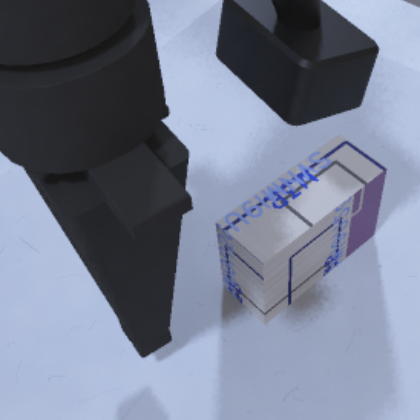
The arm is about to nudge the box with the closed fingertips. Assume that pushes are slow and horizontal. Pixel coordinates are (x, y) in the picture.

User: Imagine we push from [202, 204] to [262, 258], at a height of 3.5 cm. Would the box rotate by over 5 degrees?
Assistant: Yes
